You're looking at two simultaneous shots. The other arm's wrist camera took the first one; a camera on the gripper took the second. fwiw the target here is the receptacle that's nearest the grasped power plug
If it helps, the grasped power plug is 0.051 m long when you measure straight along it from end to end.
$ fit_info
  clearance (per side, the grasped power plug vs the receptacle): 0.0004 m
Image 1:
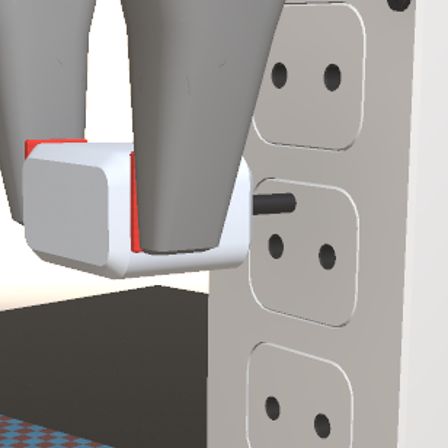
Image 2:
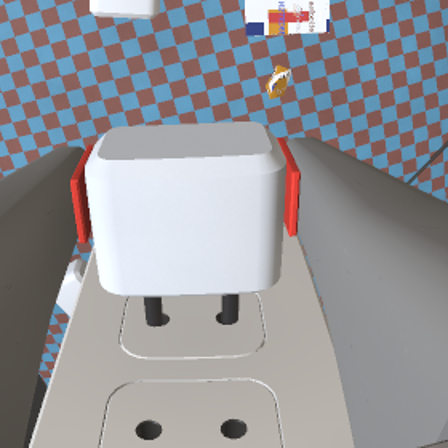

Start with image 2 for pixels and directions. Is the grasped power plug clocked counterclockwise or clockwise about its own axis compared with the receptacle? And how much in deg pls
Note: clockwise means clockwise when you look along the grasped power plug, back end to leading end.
0°

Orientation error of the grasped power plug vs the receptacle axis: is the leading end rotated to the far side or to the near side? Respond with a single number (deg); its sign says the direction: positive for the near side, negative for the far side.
0

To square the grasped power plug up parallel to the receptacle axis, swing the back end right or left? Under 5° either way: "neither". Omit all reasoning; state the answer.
neither

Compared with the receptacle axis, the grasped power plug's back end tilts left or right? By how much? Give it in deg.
0°

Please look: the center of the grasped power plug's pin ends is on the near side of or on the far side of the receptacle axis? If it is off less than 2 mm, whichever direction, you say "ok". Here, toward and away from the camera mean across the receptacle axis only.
near side
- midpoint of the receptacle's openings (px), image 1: [300, 251]
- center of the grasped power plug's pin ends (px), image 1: [265, 198]
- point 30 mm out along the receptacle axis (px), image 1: [193, 261]
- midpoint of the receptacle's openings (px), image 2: [192, 318]
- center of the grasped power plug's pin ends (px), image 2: [192, 321]
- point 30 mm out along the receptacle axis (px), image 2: [189, 233]
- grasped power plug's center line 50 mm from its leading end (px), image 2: [184, 142]
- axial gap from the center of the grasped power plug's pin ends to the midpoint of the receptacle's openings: 11 mm
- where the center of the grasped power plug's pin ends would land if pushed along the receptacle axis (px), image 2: [193, 349]
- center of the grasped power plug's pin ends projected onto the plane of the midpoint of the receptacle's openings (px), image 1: [301, 196]

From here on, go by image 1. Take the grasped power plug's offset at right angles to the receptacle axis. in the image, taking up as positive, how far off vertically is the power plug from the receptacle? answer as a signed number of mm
+13 mm

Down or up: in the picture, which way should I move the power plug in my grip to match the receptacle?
down
